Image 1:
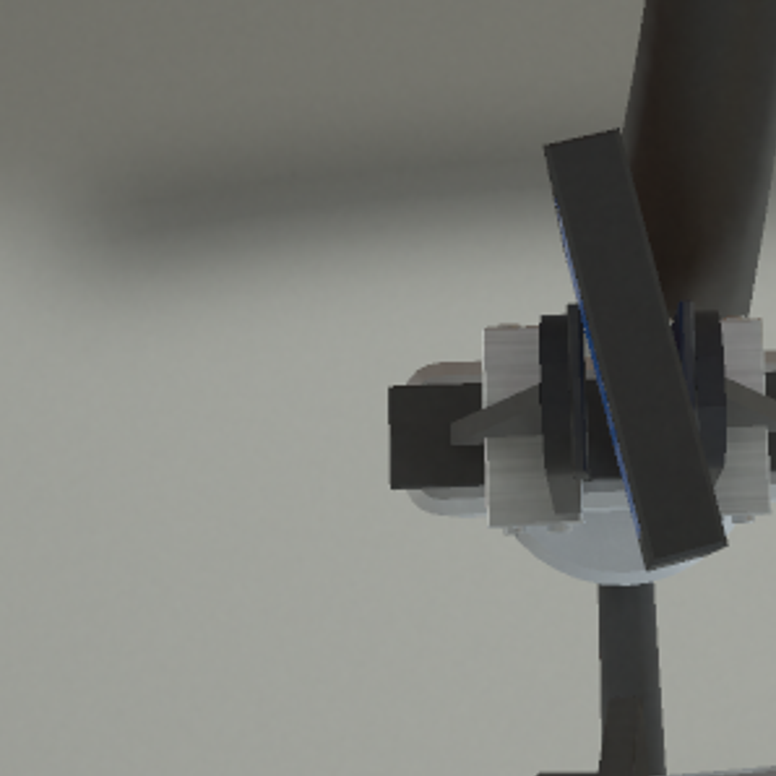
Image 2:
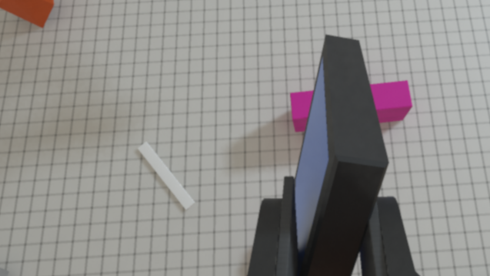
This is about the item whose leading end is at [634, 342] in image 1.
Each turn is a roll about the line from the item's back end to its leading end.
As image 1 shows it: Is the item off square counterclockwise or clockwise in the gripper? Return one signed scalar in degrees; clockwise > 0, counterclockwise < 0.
-12.0

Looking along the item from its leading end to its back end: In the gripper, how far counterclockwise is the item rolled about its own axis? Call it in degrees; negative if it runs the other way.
12.0

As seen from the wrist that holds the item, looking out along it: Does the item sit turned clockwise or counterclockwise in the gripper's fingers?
Clockwise

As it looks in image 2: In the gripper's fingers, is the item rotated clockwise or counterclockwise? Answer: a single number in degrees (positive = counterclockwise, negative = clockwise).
-12.0
